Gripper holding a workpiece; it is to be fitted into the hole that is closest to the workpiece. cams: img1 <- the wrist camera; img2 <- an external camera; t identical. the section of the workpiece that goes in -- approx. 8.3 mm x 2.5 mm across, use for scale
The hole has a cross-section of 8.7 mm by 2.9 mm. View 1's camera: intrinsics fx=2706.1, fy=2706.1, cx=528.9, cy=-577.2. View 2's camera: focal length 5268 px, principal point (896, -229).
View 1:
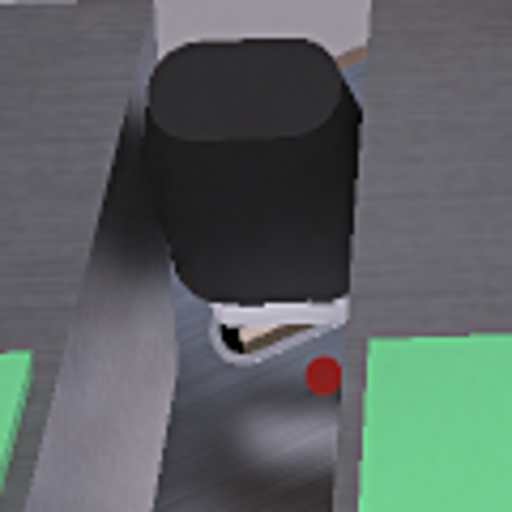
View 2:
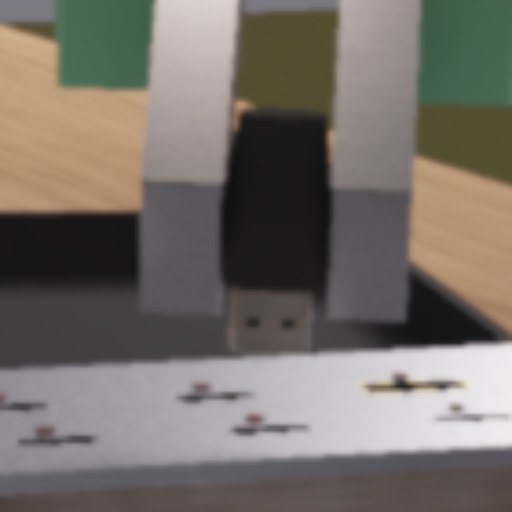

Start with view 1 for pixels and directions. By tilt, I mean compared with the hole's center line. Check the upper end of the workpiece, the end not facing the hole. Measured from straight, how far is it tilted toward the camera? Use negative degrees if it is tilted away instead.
-2°
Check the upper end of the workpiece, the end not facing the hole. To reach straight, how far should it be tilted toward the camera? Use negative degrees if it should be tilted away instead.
2°
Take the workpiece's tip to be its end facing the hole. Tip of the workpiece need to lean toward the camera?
No
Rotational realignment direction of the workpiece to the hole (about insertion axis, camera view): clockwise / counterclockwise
counterclockwise
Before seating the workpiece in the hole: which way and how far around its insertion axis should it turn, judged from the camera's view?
counterclockwise 22°
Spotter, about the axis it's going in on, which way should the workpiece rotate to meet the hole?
Counterclockwise
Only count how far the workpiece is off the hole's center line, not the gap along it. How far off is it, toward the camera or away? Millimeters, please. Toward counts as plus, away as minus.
+3 mm
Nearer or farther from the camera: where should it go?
farther
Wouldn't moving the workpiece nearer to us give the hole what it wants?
No
